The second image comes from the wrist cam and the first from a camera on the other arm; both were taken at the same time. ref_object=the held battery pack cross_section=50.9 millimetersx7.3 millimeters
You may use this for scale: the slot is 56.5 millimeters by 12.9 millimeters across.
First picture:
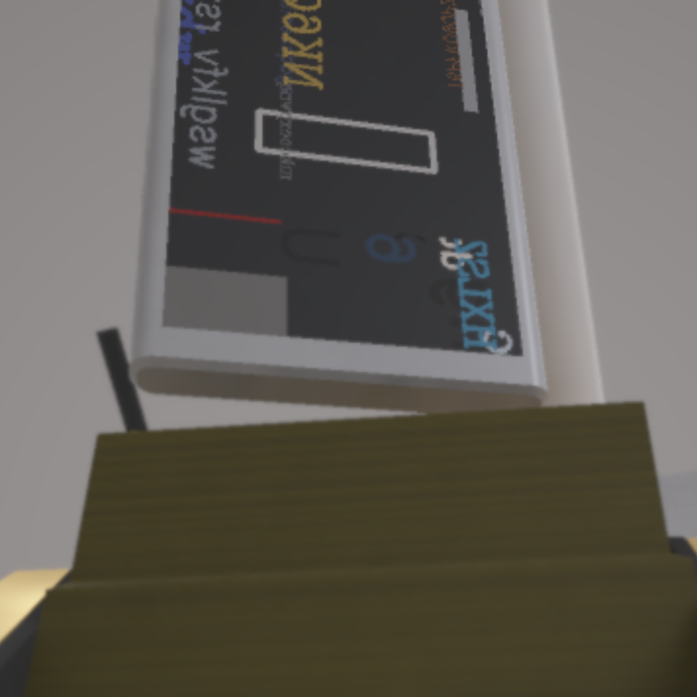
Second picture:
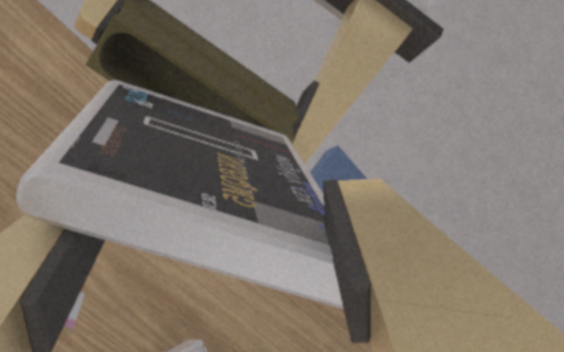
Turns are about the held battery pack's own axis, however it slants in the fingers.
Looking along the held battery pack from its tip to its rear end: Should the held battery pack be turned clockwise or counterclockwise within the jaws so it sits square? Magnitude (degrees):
22.9° clockwise

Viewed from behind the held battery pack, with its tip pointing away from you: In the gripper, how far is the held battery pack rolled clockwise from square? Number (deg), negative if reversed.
22.9

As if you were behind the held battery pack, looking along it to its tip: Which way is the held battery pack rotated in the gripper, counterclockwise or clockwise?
clockwise

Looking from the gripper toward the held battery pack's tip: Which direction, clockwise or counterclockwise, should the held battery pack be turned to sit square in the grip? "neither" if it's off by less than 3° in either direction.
counterclockwise
